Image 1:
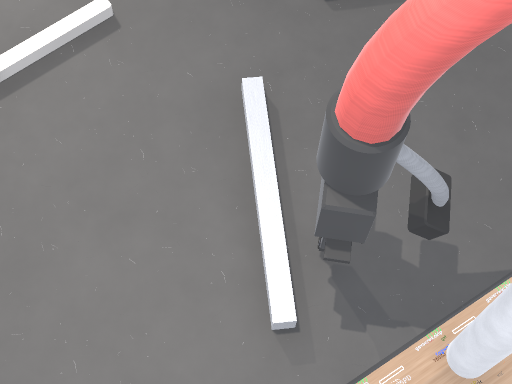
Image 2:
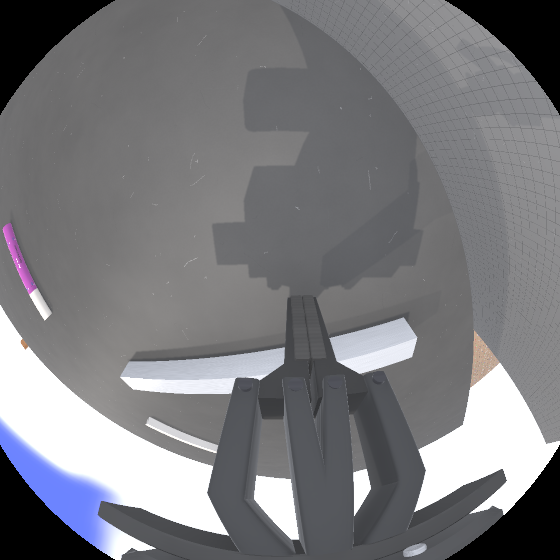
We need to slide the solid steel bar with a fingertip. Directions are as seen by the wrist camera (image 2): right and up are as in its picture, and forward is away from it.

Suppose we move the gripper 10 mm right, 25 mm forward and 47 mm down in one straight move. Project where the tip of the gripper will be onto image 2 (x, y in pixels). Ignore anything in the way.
[310, 370]

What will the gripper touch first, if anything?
The solid steel bar
